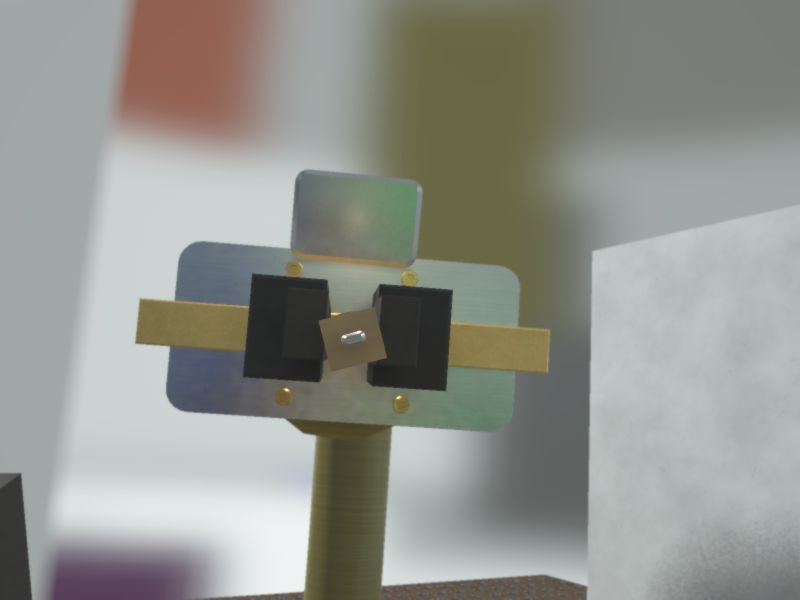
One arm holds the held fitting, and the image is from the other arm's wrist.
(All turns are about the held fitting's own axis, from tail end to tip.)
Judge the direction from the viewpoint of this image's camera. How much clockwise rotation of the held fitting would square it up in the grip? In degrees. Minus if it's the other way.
18
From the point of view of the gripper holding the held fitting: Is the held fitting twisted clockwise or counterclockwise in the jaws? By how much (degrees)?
clockwise, 18°
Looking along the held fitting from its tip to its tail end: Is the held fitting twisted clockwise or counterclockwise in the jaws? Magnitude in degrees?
counterclockwise, 18°
